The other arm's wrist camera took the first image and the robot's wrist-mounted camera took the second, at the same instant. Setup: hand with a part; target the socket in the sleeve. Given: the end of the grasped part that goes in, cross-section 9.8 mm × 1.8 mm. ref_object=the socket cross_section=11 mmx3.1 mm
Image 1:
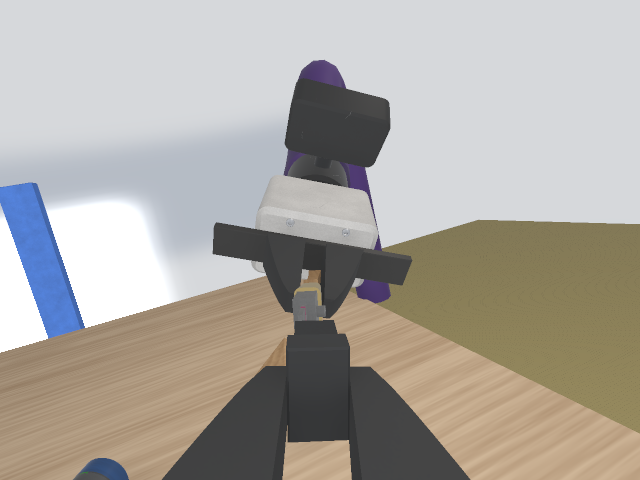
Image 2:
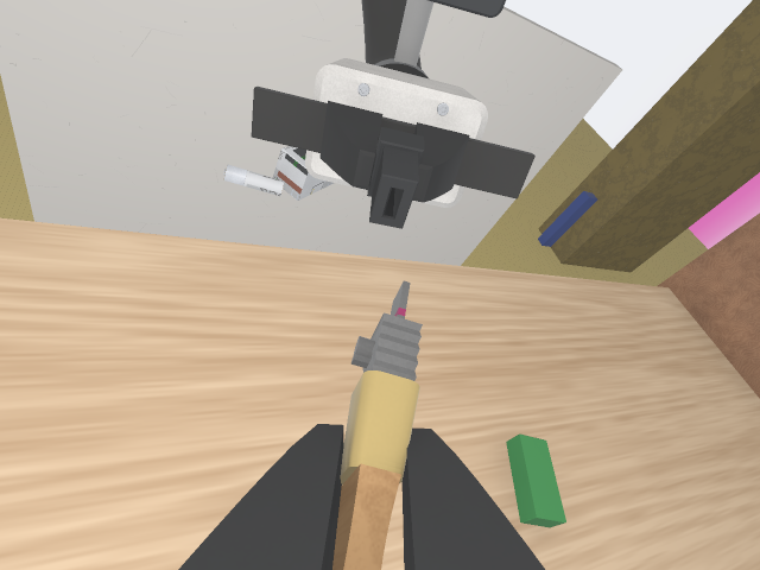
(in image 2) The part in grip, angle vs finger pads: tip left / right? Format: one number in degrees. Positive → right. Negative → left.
8

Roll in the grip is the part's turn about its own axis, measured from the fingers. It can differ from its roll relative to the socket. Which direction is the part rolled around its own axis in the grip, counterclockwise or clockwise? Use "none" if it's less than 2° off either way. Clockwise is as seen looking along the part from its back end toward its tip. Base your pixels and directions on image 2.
Clockwise

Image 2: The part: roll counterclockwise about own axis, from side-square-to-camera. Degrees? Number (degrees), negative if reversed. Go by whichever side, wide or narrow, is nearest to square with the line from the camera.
-11

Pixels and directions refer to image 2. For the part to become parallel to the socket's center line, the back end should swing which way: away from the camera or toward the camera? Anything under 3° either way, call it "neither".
neither

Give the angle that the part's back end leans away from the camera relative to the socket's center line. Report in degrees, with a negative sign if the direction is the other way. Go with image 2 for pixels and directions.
-1

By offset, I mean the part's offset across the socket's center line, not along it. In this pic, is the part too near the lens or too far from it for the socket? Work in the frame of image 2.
Too far

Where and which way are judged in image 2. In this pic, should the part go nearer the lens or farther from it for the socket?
Nearer

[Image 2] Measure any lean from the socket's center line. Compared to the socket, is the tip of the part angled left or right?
Right.

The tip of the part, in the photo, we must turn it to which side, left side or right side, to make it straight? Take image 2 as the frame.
left
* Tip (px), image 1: (300, 327)
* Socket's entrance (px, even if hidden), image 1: (314, 351)
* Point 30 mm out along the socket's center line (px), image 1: (311, 319)
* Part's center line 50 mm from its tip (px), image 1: (311, 295)
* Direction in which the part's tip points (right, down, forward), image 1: [-0.06, 0.08, -0.99]
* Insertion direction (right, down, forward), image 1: [0.05, 0.09, -0.99]
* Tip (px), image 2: (401, 291)
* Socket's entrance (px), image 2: (392, 203)
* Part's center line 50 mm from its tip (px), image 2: (366, 492)
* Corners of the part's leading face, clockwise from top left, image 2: (403, 280), (410, 282), (399, 302), (393, 300)
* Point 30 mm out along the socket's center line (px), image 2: (388, 277)
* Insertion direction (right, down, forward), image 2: [0.05, -0.77, 0.64]
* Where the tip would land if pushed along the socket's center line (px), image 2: (403, 215)
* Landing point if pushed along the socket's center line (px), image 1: (300, 363)

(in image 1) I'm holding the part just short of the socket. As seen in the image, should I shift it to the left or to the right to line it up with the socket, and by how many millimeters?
To the right, 4.4 mm

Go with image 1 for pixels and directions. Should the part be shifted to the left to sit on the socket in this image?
No
